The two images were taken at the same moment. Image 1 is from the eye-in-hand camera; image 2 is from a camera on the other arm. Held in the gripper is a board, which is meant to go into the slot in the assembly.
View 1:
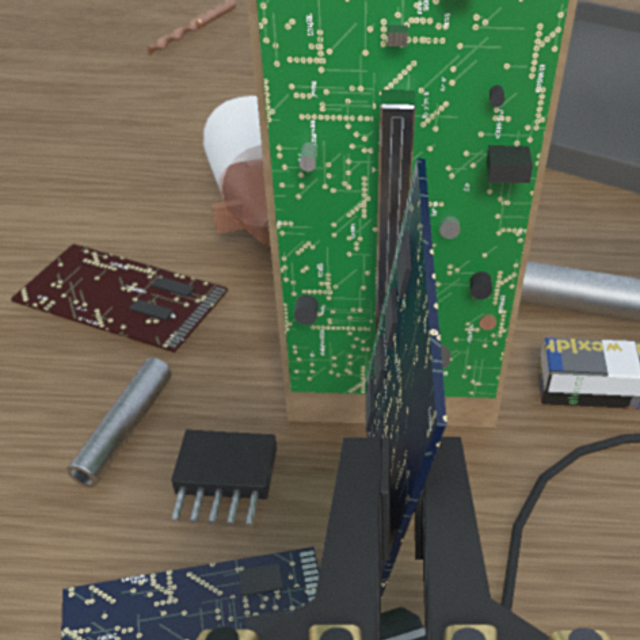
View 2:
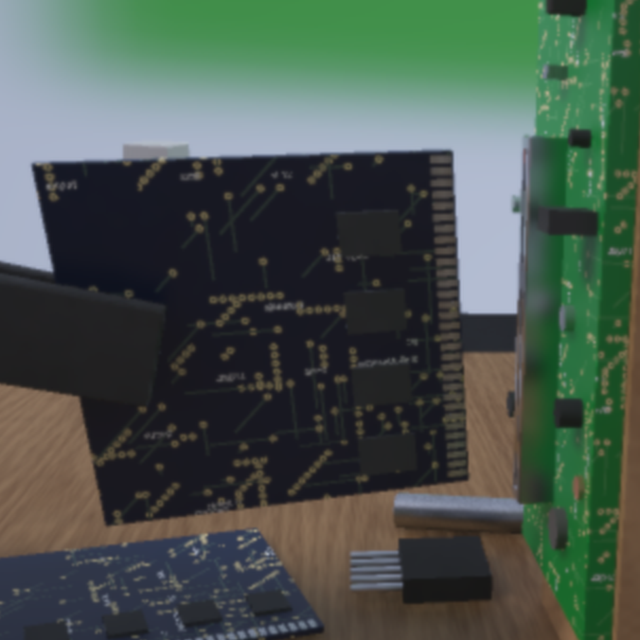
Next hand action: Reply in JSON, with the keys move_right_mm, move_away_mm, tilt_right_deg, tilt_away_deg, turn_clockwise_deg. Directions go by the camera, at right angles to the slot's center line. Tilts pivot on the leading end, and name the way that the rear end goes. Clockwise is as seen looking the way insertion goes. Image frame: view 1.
{"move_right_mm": 0.0, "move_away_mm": -0.1, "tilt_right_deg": -2, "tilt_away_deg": -5, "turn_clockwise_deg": -8}
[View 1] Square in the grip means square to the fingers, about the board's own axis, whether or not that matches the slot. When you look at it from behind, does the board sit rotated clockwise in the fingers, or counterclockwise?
clockwise
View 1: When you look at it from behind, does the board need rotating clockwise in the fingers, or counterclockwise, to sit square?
counterclockwise
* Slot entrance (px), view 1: (392, 254)
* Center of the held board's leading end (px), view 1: (391, 284)
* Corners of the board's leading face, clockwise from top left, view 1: (415, 162), (424, 163), (373, 376), (366, 375)
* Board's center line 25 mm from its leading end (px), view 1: (394, 368)
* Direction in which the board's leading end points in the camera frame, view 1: [-0.02, -0.83, 0.56]
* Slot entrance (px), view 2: (519, 325)
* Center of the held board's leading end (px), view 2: (461, 325)
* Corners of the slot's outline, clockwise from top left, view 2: (523, 154), (525, 154), (516, 484), (514, 481)
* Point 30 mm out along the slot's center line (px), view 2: (353, 323)
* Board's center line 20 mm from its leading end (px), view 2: (349, 334)
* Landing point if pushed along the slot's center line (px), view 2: (519, 325)
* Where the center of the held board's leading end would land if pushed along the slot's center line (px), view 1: (392, 254)
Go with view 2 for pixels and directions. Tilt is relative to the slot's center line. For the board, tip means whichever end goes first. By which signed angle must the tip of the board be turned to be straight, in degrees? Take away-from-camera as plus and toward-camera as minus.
-2°
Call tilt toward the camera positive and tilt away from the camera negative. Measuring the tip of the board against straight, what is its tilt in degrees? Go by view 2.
-2°
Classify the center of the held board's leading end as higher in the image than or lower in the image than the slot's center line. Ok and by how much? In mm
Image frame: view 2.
0 mm
